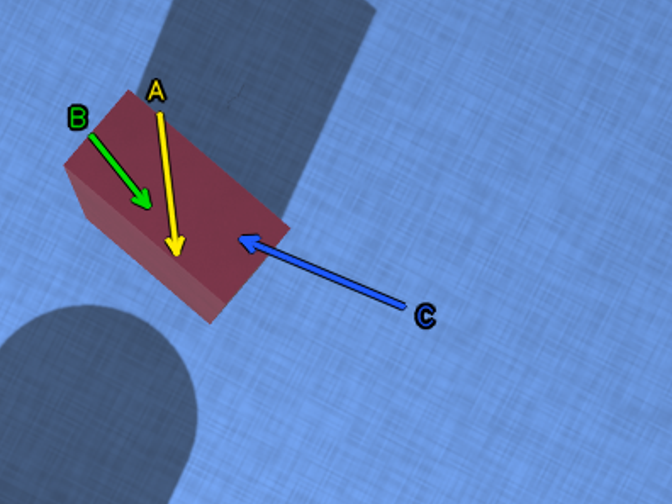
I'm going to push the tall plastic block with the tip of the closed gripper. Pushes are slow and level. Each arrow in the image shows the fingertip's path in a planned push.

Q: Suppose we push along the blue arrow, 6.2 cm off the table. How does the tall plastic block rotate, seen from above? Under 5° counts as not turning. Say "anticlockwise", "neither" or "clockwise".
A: neither

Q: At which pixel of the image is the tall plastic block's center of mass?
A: (174, 222)
